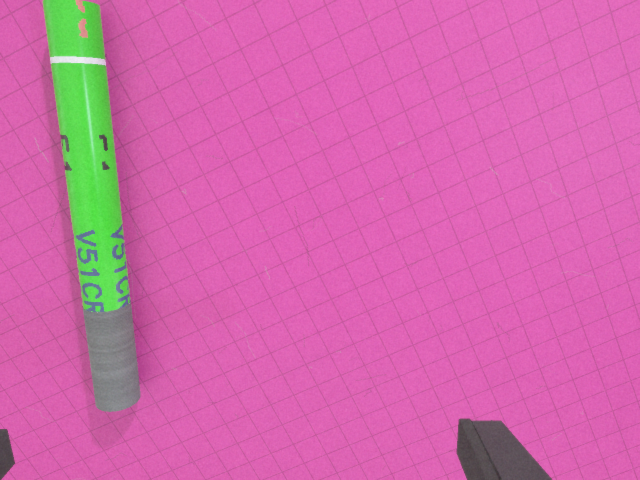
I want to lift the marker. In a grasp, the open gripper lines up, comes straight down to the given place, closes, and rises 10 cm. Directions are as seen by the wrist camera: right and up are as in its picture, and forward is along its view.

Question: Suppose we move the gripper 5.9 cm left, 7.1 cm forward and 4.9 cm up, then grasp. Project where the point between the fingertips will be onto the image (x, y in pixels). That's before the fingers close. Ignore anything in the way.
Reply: (102, 220)

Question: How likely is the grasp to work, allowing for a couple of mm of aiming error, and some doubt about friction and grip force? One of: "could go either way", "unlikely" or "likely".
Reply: likely
